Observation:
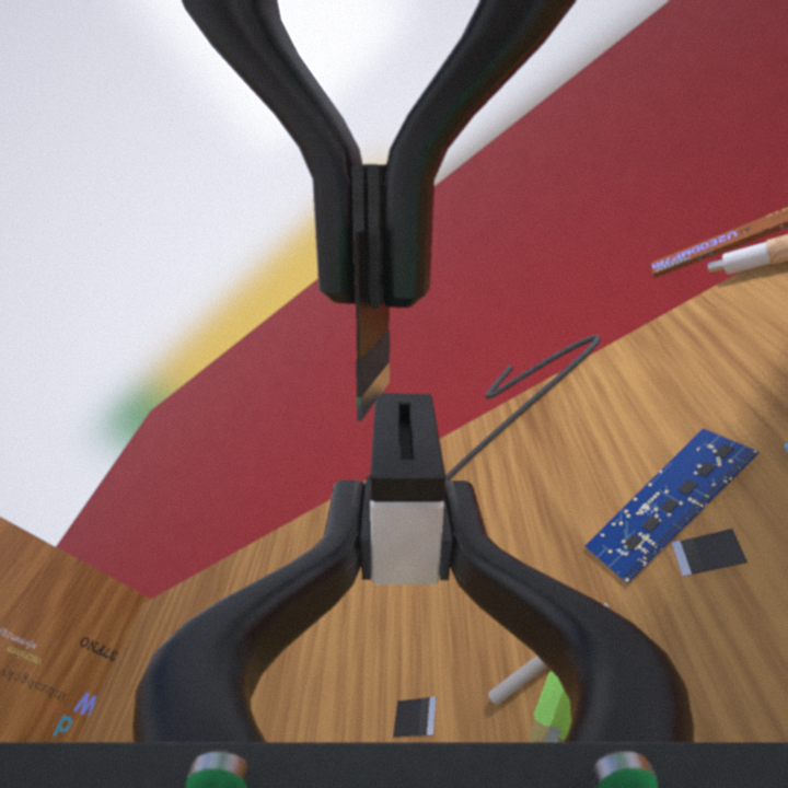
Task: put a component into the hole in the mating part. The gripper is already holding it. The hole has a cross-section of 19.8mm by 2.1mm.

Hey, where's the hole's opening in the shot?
(405, 427)

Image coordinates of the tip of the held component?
(374, 399)

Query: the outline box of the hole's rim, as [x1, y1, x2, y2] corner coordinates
[399, 402, 413, 458]

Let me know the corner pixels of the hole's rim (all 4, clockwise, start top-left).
(399, 402), (409, 402), (413, 458), (400, 458)

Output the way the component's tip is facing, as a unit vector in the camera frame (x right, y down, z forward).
[-0.01, 0.93, 0.37]

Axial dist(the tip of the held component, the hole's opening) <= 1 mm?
no

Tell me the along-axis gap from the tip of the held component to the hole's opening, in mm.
5.8 mm

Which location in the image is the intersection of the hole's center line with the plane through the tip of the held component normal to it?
(406, 399)

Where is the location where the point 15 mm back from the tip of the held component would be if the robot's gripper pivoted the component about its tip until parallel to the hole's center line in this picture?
(374, 316)

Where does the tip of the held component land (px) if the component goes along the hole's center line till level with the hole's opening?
(375, 428)

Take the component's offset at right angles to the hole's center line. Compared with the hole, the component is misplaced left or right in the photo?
Left

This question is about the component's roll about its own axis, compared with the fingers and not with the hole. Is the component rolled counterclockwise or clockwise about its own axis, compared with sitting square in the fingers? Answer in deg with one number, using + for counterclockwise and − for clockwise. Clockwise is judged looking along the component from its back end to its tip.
0

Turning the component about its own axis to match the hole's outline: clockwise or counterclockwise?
counterclockwise

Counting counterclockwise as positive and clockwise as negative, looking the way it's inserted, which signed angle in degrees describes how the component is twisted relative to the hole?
-14°

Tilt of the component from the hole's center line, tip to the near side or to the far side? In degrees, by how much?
near side, 4°
